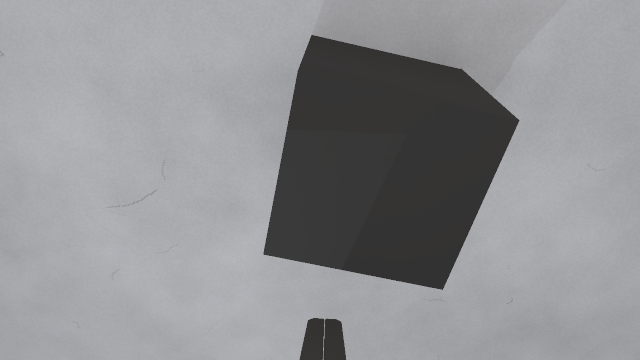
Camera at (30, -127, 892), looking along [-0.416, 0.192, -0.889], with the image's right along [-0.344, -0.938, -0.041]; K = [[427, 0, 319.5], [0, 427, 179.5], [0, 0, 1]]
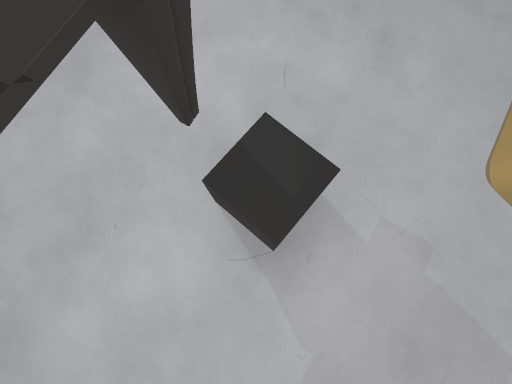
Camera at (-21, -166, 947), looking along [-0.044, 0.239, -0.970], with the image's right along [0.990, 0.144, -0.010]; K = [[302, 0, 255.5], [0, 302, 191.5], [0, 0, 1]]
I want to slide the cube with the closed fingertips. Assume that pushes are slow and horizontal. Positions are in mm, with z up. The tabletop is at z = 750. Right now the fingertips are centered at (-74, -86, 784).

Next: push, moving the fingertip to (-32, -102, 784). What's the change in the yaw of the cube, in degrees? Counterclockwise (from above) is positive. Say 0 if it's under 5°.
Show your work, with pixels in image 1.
The push goes from (324, 324) to (329, 213).
In image 1, it goes mostly up.
The center of mass is at (372, 152). Projected to the push's height, it's at (374, 165).
The push's line passes left of the center of mass.
Pushing up, left of the center of mass, turns it clockwise.
Answer: -7
